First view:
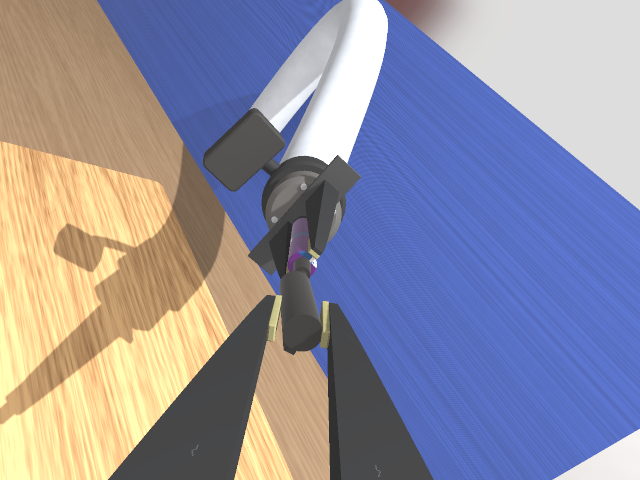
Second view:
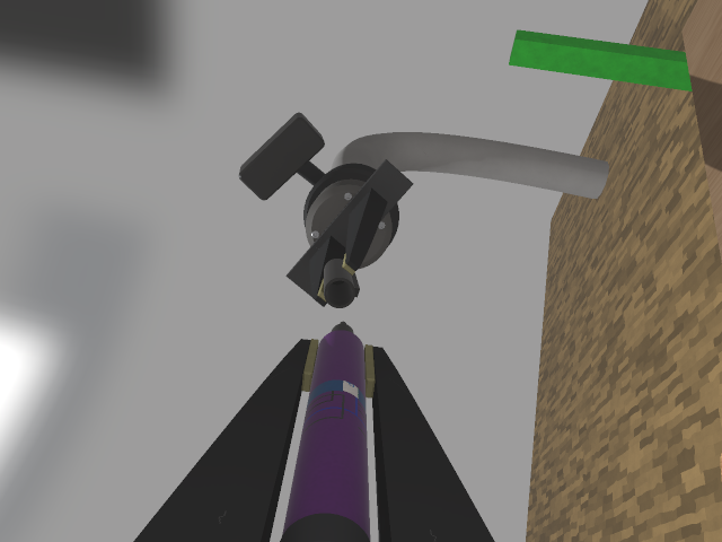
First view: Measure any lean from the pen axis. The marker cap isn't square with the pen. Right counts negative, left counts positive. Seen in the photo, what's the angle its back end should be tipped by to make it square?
5°

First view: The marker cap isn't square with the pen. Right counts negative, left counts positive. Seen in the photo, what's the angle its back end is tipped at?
-5°

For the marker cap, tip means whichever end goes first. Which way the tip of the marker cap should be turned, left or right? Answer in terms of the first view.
It should be turned to the right.

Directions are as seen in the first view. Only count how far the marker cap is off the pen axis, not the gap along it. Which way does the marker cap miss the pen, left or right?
left

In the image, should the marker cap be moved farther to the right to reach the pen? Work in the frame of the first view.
Yes

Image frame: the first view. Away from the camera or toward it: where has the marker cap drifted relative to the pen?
Toward it

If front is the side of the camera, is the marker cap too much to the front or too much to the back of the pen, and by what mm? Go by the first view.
Too much to the front, 5.6 mm.
